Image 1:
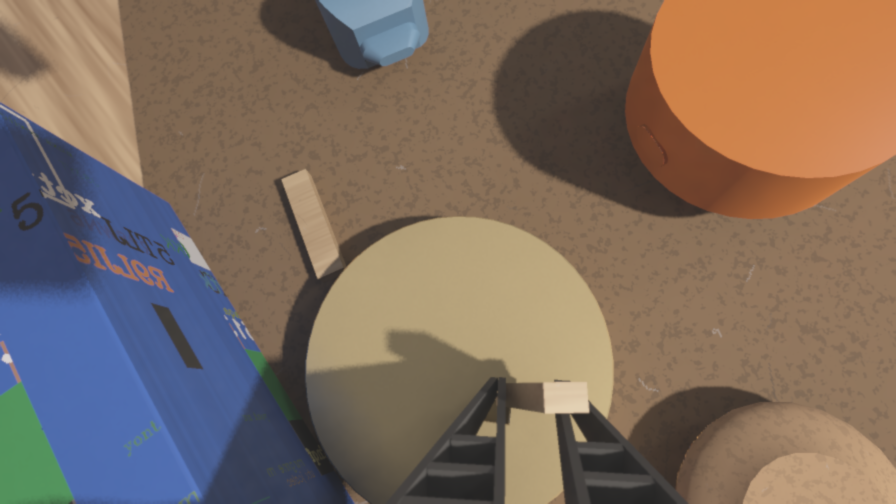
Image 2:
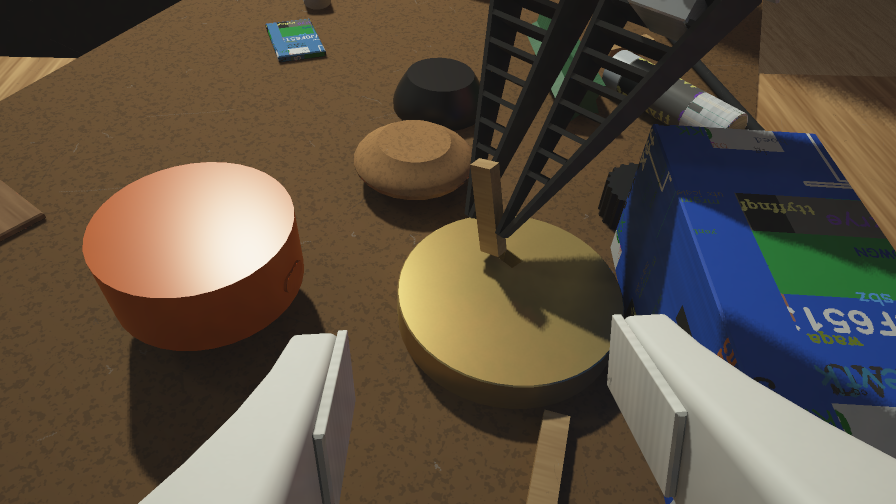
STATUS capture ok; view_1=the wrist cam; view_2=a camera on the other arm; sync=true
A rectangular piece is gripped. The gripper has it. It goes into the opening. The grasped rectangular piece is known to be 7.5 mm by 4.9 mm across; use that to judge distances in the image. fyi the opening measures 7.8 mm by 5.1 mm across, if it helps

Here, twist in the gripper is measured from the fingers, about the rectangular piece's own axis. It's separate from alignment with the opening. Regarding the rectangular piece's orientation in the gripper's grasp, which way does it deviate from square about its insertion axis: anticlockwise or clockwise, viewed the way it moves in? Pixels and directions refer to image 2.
Anticlockwise
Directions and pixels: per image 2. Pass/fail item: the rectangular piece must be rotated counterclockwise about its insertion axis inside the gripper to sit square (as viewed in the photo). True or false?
False
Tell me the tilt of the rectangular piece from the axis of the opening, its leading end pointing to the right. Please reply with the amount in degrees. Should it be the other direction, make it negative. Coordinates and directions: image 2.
+12
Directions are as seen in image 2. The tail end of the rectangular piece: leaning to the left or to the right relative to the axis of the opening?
left
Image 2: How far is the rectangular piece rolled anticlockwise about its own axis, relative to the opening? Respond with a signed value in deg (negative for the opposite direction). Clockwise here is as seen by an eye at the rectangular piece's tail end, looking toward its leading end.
+9
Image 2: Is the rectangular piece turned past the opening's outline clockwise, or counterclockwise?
counterclockwise
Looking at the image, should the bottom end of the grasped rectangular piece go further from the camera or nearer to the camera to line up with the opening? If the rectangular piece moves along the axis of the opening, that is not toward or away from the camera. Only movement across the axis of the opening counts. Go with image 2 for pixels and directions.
further
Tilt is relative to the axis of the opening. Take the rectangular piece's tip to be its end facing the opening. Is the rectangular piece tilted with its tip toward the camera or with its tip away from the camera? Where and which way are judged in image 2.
It's tilted 9° with its tip toward the camera.
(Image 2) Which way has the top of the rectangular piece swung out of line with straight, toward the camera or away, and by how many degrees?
Away from the camera, 9°
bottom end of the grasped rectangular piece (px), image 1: [511, 393]
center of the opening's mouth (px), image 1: [493, 410]
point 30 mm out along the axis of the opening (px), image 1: [490, 413]
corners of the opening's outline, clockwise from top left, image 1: [477, 396], [511, 401], [508, 424], [474, 419]
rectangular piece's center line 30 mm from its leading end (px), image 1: [560, 397]
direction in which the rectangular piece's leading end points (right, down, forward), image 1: [-0.17, 0.24, 0.95]
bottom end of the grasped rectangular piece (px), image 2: [493, 250]
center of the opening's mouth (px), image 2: [509, 257]
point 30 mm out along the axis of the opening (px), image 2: [520, 190]
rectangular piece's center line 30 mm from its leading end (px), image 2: [485, 171]
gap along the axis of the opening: 3.4 mm
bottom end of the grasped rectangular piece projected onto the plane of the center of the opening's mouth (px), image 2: [492, 257]
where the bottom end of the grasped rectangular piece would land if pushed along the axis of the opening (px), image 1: [511, 394]
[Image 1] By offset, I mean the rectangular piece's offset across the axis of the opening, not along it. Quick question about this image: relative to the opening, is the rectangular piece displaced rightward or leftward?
It's displaced rightward.
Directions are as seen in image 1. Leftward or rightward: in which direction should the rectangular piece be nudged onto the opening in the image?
Leftward
